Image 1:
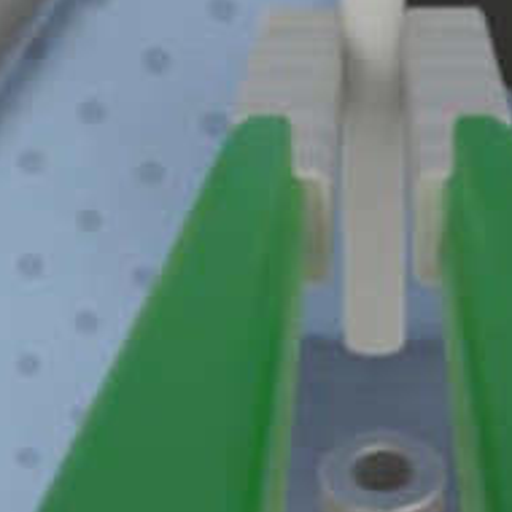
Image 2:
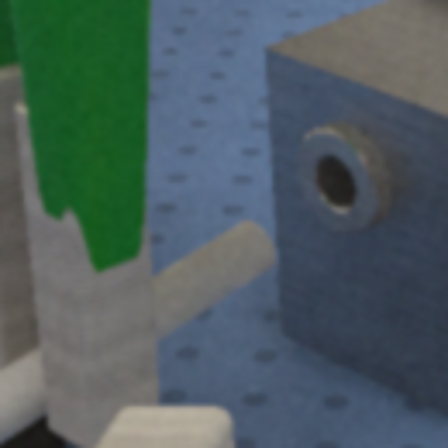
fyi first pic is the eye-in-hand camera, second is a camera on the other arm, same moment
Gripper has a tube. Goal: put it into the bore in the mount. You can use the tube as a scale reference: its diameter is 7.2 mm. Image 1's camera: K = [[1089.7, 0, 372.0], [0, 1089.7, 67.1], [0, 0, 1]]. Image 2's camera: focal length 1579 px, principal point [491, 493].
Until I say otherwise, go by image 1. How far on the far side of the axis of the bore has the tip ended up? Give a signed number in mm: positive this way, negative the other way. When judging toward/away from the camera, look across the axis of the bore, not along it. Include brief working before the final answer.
Image 1: tip at [374, 340], bore at [382, 468]
Image 2: tip at [256, 245], bore at [334, 183]
Let g be the gap along the axis, d the offset away from image 1's camera, and s the offset to the right in image 1
s ≈ -1.0 mm
In image 1 it looks 14.4 mm out along the axis: 0.78 g + 0.63 d = 14.4
In image 2 it looks 2.9 mm across the axis (down is positive): 0.82 d - 0.58 s = 2.9
Solving: g = 16.2 mm, d = 2.8 mm
So: 2.8
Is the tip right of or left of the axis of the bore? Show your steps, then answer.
Tip at [374, 340], bore at [382, 468]
Gap along the axis ≈ 16.2 mm
Pushed straight in, it lands at [374, 452]
Its miss has a component of 8.0 px left
Scale that way ≈ 8.08 px/mm
Offset = 8.0 / 8.08 = 1.0 mm
So: Left
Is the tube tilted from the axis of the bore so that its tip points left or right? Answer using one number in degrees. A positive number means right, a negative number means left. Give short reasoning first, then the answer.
Tip at [374, 340]
30 mm back along its center line: [372, 98]
If it were straight, that would be at [373, 107]
The difference has a component of 1.2 px left
At about 8.87 px/mm, that's 1.2 / 8.87 = 0.1 mm
Its back end leans asin(0.1 / 30) = 0° that way
So: 0
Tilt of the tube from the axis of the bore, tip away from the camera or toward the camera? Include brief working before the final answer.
If it were straight, the tube would be seen about 57° from end-on
It's seen about 63° from end-on
Its back end leans 63 - 57 = 6° away from the camera, so its tip points toward the camera
So: Toward
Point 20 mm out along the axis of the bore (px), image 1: [382, 326]
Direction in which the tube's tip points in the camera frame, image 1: [0.01, 0.98, 0.22]
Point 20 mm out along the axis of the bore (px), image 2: [229, 233]
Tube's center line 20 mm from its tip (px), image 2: [145, 315]
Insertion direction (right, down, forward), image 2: [0.63, -0.45, 0.63]
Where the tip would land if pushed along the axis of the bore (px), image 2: [340, 204]
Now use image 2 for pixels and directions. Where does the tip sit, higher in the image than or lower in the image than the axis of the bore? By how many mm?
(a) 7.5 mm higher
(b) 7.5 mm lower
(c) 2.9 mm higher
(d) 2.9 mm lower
d
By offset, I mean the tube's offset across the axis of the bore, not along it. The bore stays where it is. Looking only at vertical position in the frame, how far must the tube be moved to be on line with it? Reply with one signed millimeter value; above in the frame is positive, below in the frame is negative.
+2.9 mm
